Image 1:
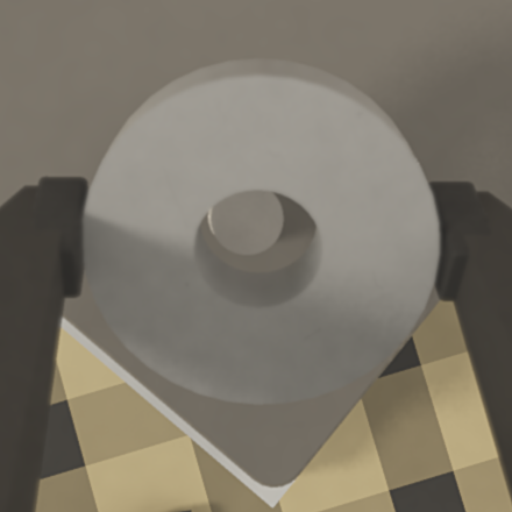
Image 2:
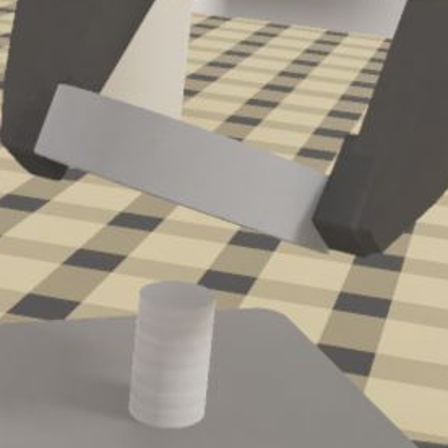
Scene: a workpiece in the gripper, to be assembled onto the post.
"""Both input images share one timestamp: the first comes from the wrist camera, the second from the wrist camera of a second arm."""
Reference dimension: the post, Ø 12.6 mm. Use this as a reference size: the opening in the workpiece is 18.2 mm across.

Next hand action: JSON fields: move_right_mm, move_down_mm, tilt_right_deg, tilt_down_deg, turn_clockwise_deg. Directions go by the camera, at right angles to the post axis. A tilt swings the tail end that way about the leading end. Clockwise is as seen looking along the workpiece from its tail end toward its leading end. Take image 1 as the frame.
{"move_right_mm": -0.8, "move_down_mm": 0.2, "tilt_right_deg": 4, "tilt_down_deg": -21, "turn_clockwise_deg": 0}

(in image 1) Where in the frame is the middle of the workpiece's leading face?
(258, 219)

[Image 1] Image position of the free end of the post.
(246, 218)

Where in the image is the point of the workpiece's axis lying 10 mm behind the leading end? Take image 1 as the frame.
(257, 245)

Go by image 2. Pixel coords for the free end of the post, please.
(177, 294)

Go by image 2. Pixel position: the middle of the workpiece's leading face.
(181, 203)

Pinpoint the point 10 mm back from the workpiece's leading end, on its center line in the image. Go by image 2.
(202, 145)

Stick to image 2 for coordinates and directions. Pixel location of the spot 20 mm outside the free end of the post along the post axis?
(188, 177)

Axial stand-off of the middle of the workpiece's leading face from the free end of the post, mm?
15.5 mm

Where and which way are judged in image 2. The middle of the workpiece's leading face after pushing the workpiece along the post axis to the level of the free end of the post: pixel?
(173, 293)

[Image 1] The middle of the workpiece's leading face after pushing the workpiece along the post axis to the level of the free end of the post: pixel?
(251, 217)

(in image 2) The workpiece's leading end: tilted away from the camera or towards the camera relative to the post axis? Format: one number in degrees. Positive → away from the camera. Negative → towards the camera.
-16

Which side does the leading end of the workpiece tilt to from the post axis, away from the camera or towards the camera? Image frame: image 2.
towards

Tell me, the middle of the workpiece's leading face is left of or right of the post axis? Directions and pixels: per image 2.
left
